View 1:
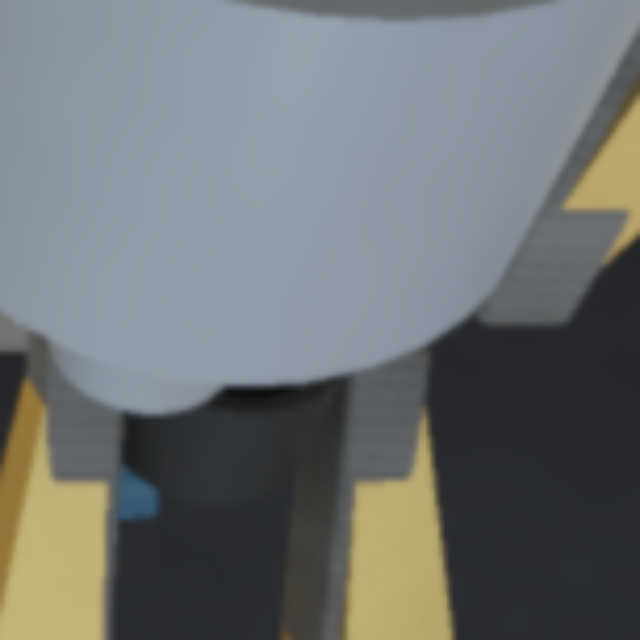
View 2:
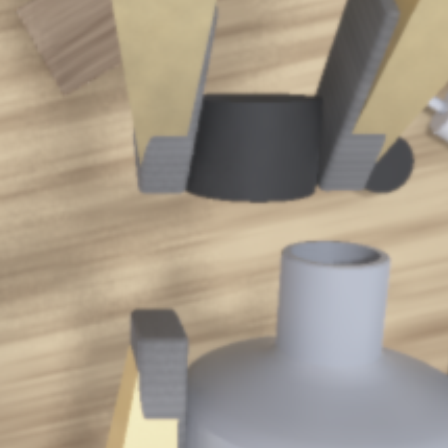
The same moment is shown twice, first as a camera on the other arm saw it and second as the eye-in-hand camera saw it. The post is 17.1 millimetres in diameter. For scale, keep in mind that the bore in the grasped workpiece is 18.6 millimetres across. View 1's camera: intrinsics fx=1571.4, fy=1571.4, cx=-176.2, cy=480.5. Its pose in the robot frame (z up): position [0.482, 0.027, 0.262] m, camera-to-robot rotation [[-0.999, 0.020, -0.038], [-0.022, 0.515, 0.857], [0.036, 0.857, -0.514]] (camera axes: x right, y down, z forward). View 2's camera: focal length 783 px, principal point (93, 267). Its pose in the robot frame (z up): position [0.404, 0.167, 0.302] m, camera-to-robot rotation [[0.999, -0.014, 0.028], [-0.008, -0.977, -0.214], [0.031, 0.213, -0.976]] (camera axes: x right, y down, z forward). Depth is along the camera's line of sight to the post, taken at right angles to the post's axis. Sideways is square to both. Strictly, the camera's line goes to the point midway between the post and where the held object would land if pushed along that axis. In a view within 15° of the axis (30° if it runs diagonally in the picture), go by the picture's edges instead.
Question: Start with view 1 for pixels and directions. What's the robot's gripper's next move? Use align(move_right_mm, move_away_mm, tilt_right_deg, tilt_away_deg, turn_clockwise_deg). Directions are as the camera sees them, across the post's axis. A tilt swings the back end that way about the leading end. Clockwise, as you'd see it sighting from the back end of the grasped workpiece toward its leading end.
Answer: align(-8.1, -13.3, 0, 0, 0)
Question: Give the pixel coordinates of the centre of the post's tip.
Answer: (140, 341)
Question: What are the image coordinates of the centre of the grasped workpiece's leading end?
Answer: (236, 325)
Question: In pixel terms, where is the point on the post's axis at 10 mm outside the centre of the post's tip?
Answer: (121, 408)
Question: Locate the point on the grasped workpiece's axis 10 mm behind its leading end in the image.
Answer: (214, 388)
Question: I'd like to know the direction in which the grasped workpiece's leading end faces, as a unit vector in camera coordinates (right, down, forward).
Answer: [0.02, -0.57, -0.82]
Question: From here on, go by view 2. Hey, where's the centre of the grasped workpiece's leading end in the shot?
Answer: (248, 189)
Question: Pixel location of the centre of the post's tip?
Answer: (335, 252)
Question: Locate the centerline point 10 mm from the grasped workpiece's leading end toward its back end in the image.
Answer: (250, 130)
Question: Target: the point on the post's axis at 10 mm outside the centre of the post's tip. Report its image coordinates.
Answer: (340, 191)
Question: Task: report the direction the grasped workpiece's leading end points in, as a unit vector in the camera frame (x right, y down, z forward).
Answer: [0.01, 0.96, 0.28]
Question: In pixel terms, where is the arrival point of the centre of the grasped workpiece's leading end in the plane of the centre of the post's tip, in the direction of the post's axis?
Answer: (245, 240)
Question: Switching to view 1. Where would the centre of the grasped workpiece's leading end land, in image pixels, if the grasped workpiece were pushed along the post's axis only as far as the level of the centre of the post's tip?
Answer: (258, 265)
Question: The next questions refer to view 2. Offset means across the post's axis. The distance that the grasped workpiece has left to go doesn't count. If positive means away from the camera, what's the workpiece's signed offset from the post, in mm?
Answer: +5.2 mm
